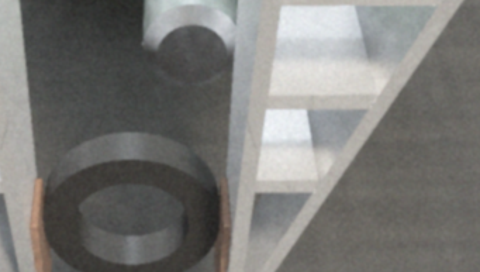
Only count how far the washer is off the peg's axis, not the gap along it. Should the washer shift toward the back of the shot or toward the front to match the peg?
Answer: Toward the front
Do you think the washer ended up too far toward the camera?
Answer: No
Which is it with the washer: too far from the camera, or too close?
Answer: Too far from the camera, 6.5 mm.
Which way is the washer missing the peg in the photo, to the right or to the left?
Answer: It's missing it to the left.
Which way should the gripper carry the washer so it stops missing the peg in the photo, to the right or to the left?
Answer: It should carry it to the right.
